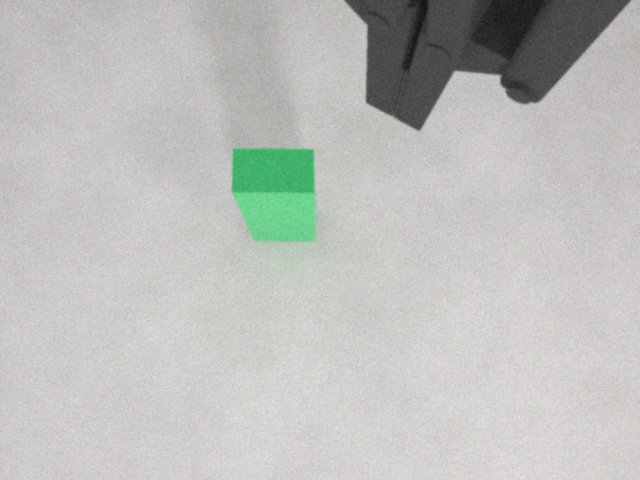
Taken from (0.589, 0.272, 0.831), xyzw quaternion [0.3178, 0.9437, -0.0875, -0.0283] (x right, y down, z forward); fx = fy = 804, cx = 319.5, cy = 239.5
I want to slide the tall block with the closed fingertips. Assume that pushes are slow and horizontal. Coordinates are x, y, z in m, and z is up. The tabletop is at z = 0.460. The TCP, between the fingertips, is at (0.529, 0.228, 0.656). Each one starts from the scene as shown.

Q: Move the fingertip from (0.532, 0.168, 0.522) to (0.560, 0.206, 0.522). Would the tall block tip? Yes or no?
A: Yes

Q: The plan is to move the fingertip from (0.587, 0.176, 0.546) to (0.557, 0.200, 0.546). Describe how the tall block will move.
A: It starts to tip over.
